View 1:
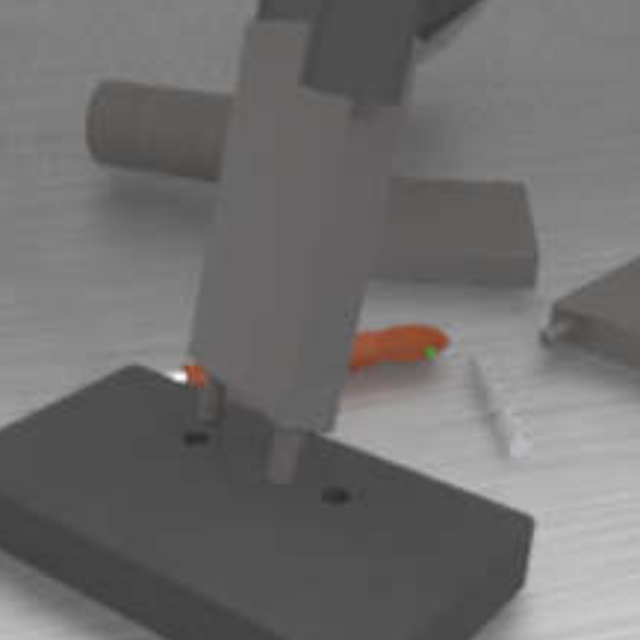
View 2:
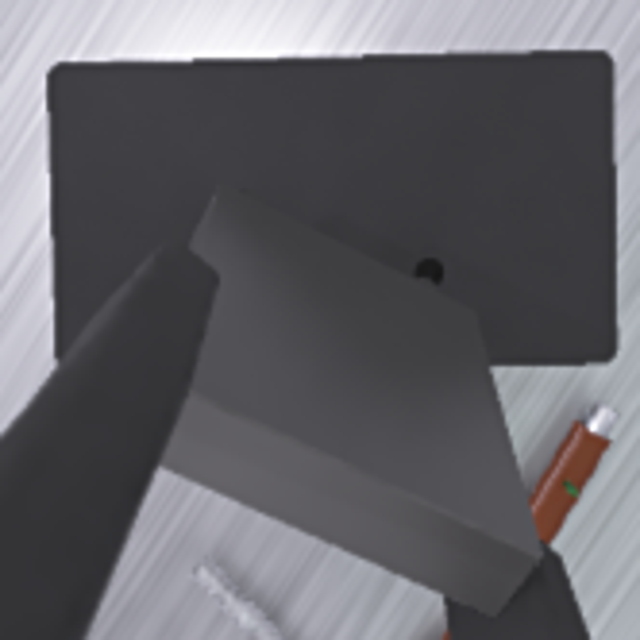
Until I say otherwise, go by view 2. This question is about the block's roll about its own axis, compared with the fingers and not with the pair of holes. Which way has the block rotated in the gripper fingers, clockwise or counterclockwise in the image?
Counterclockwise
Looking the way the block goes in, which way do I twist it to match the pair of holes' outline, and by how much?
Counterclockwise, 30°
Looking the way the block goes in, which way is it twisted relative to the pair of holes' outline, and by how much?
Clockwise, 30°
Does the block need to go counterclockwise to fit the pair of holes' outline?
Yes
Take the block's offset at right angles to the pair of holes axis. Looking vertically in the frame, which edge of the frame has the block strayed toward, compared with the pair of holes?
The top edge
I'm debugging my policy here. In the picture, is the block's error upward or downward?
Upward
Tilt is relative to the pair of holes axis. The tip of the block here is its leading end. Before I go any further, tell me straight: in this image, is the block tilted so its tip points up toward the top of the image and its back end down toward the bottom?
Yes
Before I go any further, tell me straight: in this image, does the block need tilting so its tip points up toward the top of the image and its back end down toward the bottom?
No
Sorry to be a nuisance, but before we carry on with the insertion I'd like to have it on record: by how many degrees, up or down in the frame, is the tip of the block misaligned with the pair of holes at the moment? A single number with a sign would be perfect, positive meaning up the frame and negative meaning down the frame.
+18°
